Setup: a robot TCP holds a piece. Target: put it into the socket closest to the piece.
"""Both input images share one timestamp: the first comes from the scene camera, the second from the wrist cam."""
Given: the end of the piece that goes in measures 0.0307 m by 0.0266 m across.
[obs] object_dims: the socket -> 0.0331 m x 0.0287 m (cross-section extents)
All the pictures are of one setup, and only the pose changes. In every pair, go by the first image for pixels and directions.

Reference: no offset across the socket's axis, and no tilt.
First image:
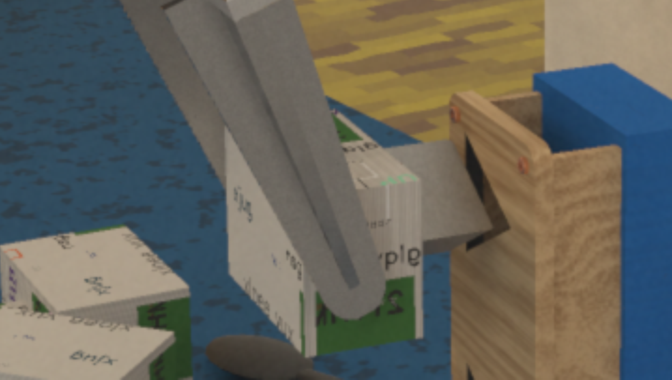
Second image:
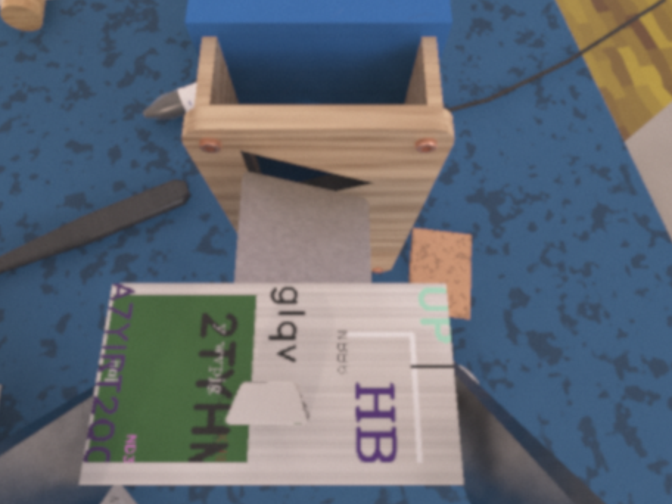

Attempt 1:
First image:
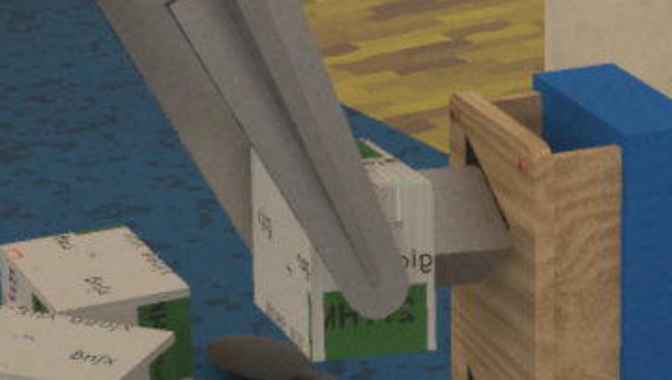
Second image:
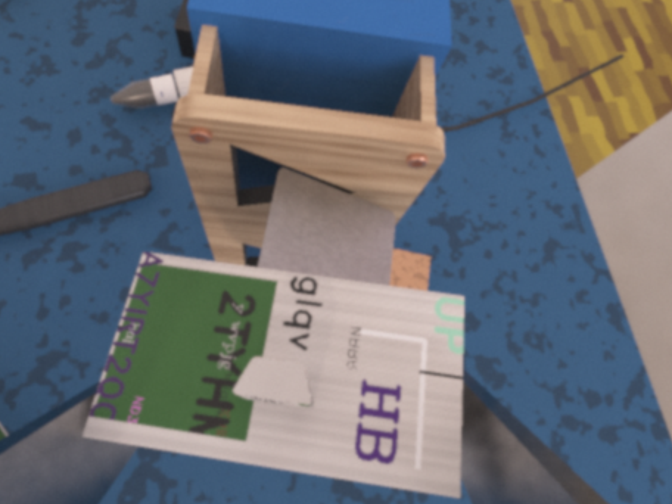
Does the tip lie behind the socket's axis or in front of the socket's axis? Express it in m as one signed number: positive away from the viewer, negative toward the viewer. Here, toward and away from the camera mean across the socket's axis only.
-0.009

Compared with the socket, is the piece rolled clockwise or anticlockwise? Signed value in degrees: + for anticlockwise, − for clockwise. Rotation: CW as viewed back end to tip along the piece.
8

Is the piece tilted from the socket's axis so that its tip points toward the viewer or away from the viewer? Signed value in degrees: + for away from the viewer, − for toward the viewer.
-4
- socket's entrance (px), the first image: (480, 203)
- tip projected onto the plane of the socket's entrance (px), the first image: (498, 230)
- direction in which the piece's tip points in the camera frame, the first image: [0.96, -0.05, 0.26]

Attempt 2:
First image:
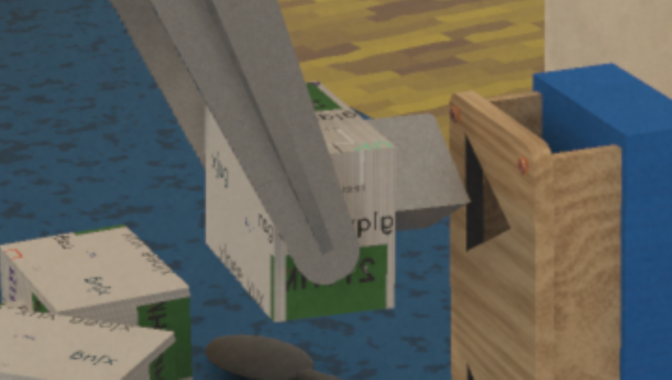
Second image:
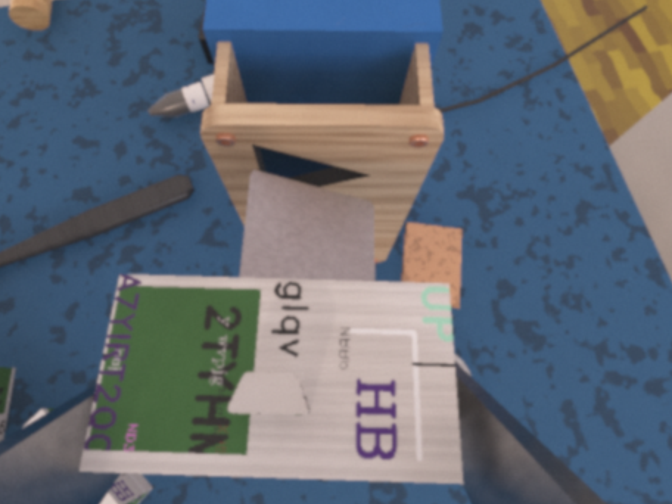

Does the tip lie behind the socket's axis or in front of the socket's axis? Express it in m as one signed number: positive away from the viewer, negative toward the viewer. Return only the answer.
-0.004

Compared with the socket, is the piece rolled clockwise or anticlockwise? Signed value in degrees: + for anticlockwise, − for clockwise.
1

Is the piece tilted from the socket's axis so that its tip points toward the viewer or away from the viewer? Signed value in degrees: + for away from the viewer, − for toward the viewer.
-1
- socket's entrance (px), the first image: (480, 203)
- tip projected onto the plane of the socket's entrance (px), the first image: (481, 175)
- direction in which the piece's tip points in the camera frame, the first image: [0.95, -0.07, 0.32]
